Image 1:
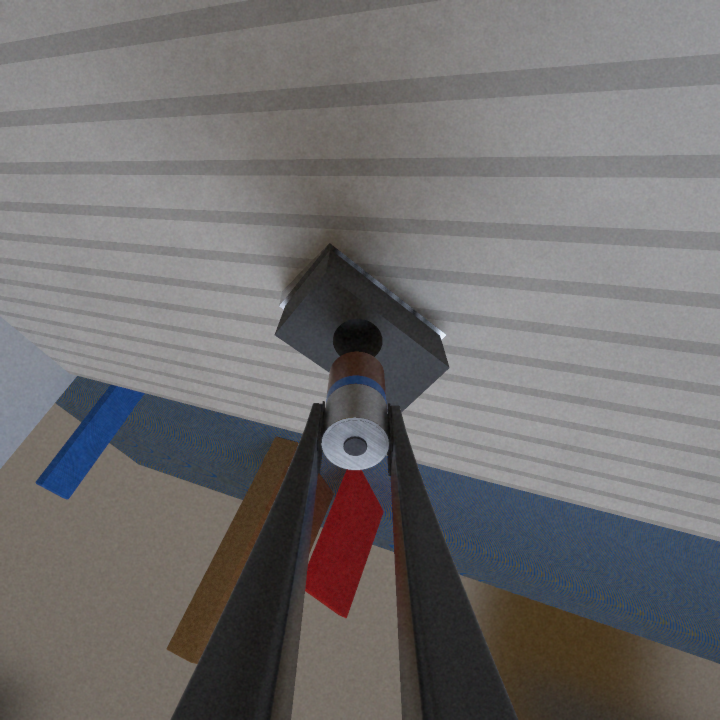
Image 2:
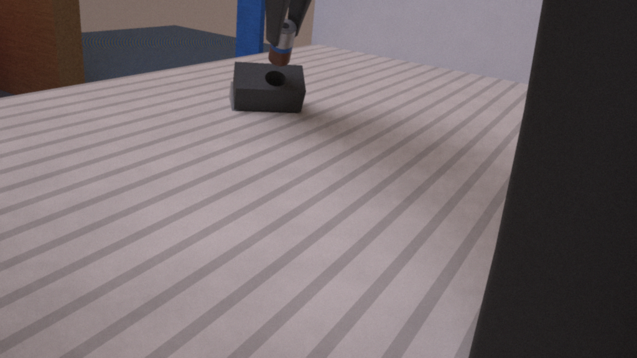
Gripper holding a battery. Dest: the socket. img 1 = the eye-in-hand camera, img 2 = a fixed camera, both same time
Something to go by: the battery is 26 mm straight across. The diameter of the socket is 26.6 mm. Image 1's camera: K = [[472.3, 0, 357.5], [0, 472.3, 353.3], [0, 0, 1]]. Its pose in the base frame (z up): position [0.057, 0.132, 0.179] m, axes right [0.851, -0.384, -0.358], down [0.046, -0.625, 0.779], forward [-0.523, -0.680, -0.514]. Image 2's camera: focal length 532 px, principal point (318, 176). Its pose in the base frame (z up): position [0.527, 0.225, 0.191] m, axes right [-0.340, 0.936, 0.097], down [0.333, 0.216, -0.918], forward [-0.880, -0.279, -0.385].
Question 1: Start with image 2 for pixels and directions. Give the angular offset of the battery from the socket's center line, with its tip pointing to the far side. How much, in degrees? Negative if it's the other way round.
0
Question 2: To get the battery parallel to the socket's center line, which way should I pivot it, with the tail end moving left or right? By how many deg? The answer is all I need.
0°
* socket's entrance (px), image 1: (357, 341)
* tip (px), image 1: (356, 375)
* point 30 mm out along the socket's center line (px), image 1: (356, 370)
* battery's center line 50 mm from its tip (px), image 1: (355, 445)
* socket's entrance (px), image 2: (275, 78)
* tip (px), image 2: (279, 58)
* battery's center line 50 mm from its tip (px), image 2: (285, 26)
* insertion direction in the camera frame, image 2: [-0.19, 0.55, 0.81]
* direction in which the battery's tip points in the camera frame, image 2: [-0.19, 0.55, 0.82]
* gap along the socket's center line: 33.5 mm
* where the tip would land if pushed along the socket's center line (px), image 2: (275, 78)
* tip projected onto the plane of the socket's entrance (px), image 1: (357, 341)
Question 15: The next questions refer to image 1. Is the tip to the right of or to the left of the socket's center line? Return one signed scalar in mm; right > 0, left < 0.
0.1
